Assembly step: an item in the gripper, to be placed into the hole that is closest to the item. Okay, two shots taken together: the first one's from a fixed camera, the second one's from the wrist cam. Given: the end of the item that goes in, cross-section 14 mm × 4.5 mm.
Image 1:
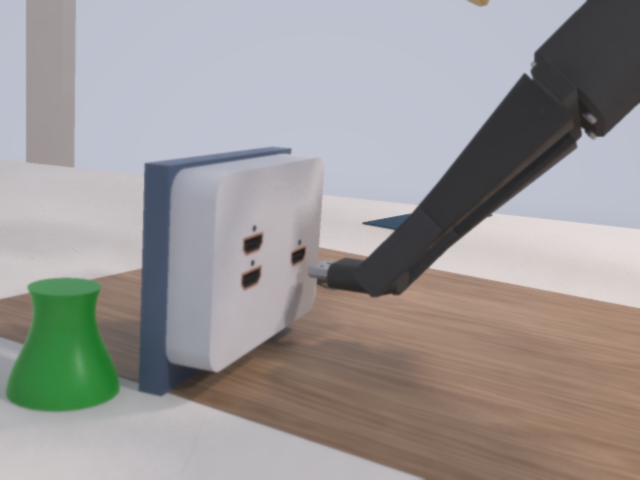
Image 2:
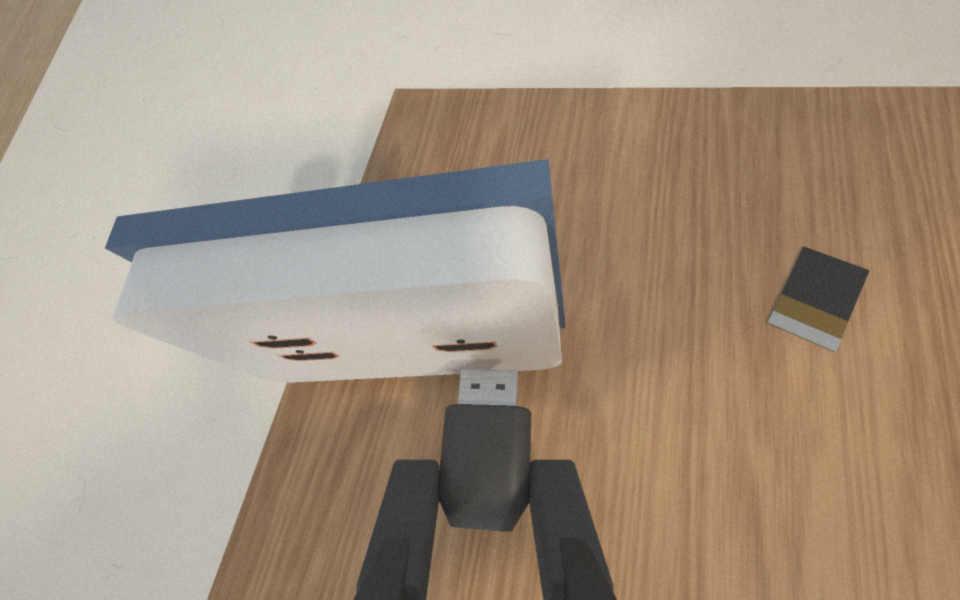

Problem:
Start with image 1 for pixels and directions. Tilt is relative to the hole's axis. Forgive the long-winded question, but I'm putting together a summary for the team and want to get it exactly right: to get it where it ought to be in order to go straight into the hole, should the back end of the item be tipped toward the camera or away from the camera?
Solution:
Away

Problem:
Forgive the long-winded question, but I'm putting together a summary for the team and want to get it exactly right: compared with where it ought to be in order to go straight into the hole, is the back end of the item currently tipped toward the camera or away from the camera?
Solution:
Toward

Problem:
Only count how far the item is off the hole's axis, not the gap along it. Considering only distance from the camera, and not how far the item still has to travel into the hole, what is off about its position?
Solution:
It is too far from the camera

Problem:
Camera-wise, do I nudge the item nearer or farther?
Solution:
nearer

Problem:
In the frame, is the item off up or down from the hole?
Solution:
down
